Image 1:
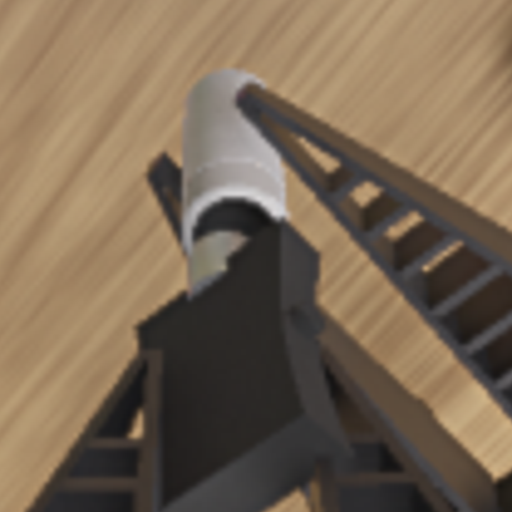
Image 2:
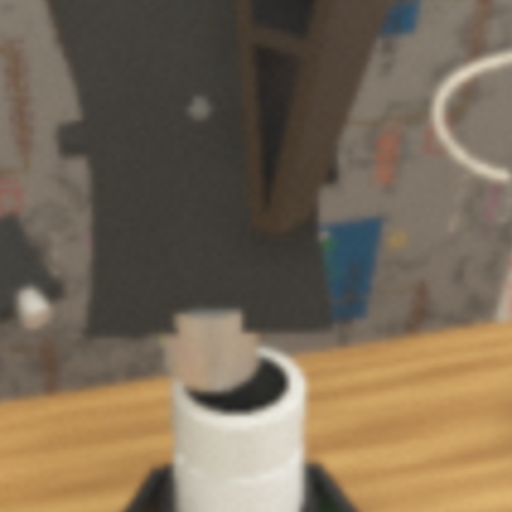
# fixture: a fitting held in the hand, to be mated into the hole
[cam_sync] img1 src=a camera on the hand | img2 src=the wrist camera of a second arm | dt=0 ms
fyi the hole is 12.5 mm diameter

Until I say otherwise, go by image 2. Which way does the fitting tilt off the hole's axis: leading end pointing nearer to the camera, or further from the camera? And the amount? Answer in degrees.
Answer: 2° further
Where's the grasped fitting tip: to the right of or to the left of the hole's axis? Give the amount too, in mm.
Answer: 3 mm left
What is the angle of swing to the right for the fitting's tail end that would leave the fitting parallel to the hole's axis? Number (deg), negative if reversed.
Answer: 1
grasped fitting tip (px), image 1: x=224, y=262
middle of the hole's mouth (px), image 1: x=235, y=233
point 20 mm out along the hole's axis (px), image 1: x=238, y=310
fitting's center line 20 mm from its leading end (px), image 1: x=229, y=346
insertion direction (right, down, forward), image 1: [0.02, -0.45, 0.89]
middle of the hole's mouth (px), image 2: x=237, y=382
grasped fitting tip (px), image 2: x=211, y=362
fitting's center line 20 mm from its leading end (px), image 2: x=205, y=214
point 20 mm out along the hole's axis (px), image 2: x=234, y=235
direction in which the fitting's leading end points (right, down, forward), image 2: [0.04, 0.82, 0.57]
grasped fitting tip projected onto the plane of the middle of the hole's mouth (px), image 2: x=212, y=387
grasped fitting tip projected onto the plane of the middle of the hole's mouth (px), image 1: x=224, y=249
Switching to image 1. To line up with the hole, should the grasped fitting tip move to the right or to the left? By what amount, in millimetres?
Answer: 2 mm right
